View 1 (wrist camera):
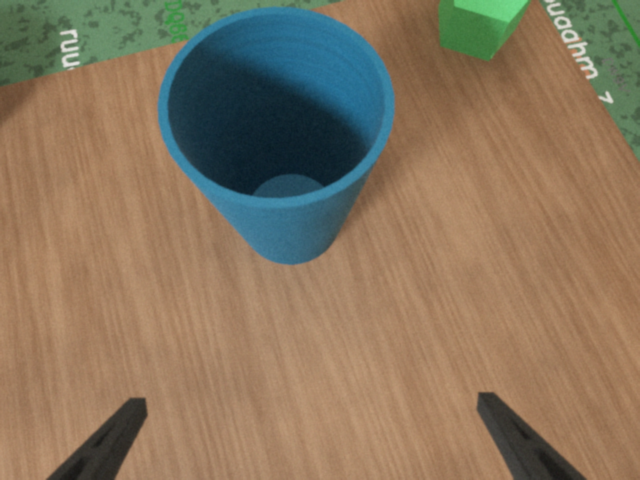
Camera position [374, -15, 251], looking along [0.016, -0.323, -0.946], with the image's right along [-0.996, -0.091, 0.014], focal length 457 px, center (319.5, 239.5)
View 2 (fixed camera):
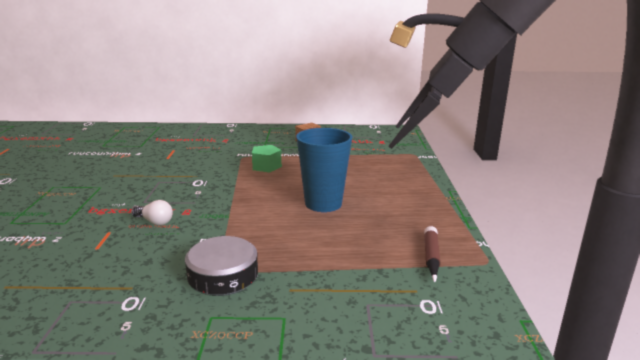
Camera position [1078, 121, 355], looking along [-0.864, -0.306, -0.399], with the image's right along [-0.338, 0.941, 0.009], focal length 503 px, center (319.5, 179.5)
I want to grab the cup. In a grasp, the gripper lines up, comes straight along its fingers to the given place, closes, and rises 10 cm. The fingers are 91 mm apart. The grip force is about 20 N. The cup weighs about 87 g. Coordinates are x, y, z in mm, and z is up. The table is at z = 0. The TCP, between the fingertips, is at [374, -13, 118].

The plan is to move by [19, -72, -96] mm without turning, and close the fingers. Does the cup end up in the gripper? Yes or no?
No

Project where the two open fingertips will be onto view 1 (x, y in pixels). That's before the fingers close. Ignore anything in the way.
[203, 254] and [376, 252]
